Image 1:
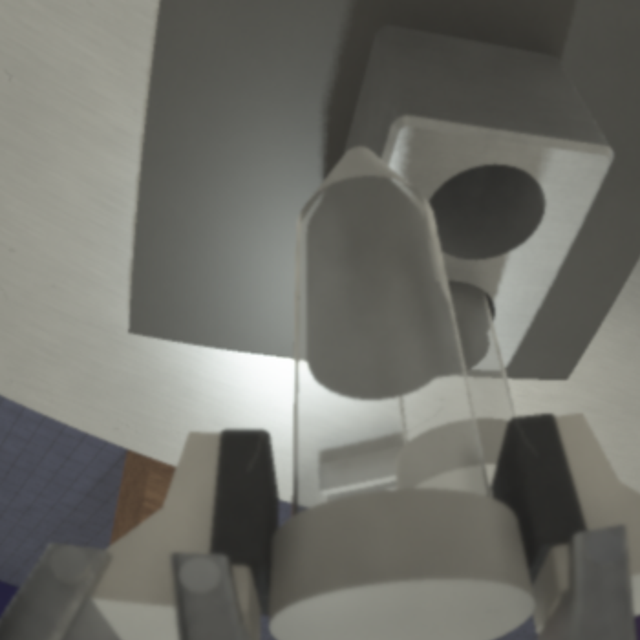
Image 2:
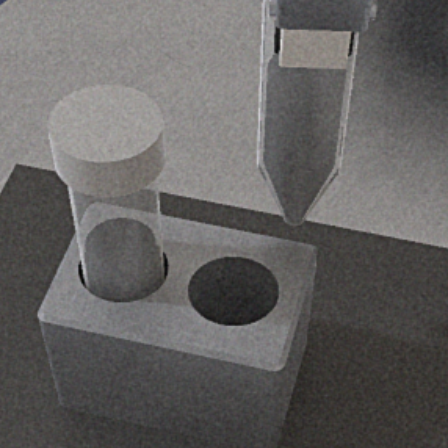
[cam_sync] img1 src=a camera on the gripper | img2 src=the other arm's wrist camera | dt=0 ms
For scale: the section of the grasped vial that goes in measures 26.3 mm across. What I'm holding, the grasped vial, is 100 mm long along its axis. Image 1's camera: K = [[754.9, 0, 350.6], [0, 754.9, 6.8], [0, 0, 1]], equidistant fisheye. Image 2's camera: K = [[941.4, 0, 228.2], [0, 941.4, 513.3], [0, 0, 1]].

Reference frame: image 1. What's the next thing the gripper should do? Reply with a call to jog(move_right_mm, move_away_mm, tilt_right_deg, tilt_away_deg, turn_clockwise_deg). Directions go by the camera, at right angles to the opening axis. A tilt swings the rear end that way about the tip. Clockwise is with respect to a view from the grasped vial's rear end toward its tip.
jog(25.2, 25.2, 0, 0, 0)
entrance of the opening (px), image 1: (485, 214)
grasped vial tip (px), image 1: (359, 159)
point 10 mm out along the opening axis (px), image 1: (493, 242)
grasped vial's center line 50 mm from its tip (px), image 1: (375, 334)
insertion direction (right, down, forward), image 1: [-0.04, -0.40, 0.92]
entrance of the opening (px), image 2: (233, 290)
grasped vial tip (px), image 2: (294, 218)
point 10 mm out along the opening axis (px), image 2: (233, 268)
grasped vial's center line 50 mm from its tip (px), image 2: (305, 86)
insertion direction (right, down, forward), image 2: [-0.01, 0.49, 0.87]
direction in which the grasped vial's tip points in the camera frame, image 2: [0.00, 0.48, 0.87]
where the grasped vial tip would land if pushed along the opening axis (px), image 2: (293, 224)
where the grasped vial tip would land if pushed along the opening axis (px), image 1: (358, 152)

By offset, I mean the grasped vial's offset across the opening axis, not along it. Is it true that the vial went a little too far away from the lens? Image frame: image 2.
Yes
